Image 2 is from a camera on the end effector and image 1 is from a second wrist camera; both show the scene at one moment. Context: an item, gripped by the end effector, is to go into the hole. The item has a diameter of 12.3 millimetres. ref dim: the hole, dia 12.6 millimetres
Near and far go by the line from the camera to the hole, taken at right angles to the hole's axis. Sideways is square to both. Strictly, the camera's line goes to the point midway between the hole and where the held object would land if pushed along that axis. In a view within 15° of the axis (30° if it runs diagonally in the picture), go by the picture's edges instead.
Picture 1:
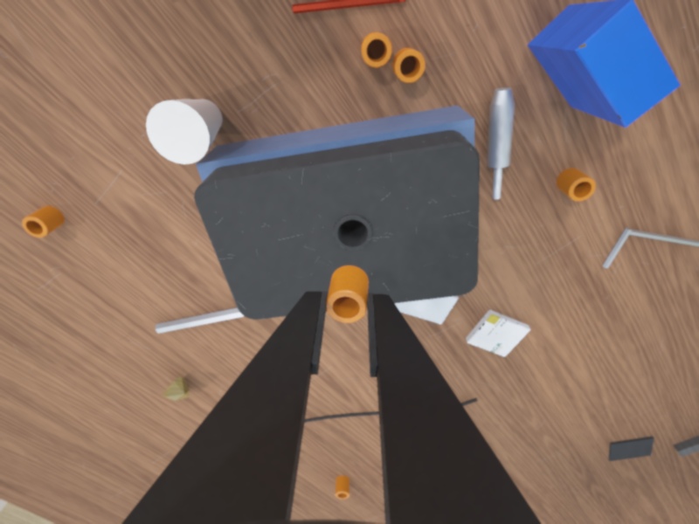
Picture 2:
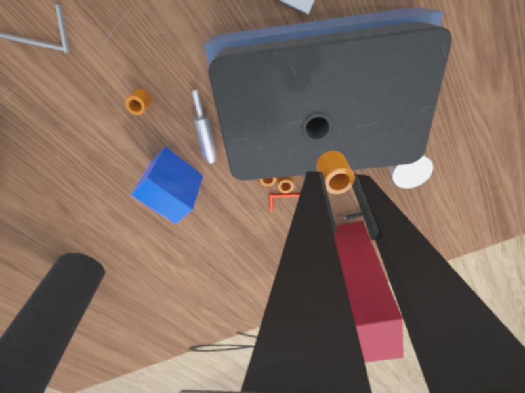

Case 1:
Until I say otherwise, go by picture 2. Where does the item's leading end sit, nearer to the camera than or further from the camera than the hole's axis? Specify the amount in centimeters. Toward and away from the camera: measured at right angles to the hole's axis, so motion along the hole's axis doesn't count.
0.08 cm further
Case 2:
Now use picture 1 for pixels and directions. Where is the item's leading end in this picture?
(349, 281)
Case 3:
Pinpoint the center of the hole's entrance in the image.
(352, 233)
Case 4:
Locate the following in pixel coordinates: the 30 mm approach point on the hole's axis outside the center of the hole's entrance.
(352, 273)
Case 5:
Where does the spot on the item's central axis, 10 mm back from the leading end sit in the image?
(347, 299)
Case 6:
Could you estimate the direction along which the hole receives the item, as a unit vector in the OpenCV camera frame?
[0.02, -0.53, 0.85]
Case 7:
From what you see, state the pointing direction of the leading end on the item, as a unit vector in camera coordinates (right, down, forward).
[0.08, -0.52, 0.85]
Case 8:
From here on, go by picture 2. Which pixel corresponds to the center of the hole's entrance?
(317, 128)
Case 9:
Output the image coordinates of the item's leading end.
(330, 163)
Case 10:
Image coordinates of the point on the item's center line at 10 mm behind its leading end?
(336, 176)
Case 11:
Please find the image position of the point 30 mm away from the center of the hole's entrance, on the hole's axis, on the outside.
(327, 156)
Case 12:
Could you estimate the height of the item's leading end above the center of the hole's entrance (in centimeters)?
3.53
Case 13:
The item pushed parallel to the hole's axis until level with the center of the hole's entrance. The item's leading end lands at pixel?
(318, 129)
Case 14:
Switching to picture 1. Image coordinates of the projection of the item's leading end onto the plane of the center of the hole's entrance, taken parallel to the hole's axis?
(351, 232)
